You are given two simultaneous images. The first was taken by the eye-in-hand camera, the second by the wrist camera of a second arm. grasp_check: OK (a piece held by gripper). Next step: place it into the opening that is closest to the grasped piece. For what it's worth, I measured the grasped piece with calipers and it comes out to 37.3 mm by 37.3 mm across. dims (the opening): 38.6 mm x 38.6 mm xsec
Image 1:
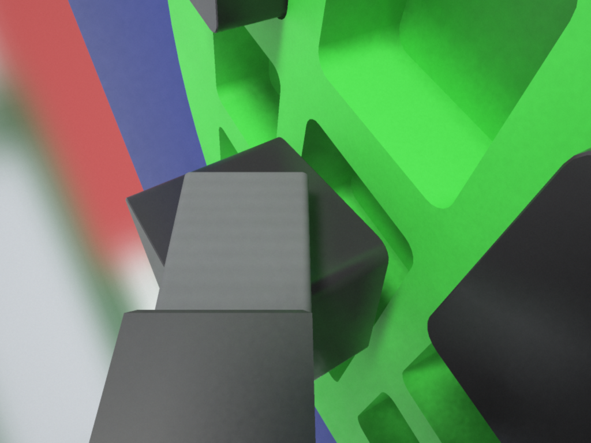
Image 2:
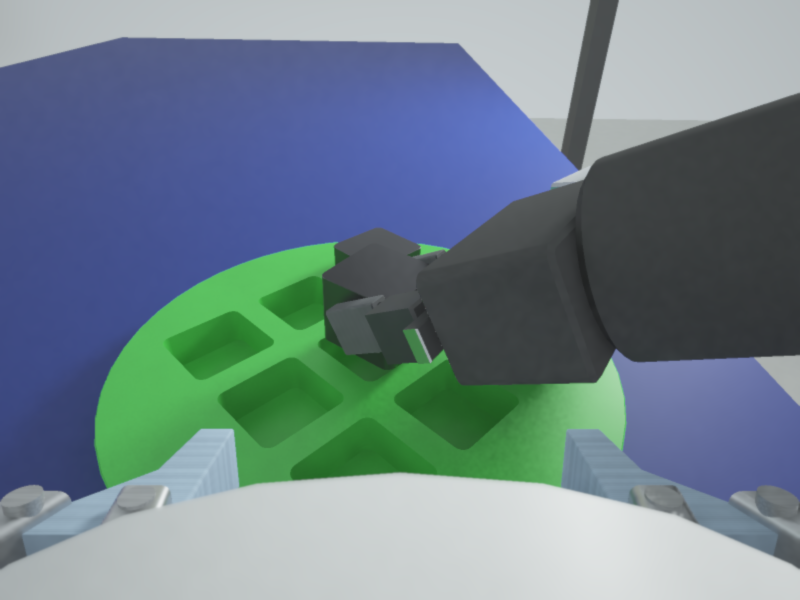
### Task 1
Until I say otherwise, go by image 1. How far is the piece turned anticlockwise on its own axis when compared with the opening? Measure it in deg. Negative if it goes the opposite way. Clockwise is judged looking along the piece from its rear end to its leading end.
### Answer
10.1
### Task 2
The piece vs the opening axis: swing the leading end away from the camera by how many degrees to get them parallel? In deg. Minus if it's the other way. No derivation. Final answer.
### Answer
-1.0
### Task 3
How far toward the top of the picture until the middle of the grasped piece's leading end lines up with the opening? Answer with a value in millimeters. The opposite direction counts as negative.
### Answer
1.6
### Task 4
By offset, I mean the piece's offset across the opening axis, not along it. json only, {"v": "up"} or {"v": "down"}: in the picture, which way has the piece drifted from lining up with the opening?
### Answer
{"v": "down"}
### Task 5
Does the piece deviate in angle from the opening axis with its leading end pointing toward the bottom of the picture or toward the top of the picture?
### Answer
up
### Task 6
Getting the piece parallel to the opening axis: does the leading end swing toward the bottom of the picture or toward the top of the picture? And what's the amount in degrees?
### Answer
down, 2.4 degrees
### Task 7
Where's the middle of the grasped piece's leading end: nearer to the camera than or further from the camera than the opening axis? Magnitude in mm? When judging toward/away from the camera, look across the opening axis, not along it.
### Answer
nearer, 2.9 mm
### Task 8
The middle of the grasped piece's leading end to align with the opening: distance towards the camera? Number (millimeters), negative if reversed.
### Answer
-2.9
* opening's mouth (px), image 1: (341, 229)
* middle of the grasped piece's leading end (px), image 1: (323, 245)
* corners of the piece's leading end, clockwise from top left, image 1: (275, 129), (392, 249), (367, 353), (280, 242)
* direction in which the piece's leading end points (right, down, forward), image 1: [0.84, -0.40, 0.35]
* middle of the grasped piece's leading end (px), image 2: (379, 333)
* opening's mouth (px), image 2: (372, 344)
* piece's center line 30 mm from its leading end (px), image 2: (381, 277)
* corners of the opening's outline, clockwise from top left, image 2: (313, 343), (374, 310), (431, 344), (369, 384)
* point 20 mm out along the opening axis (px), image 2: (371, 308)
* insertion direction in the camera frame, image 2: [-0.02, 0.83, 0.55]
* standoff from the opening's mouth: 6.8 mm
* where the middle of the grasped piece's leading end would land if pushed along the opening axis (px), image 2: (379, 344)
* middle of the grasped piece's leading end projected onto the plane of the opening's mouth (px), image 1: (349, 233)
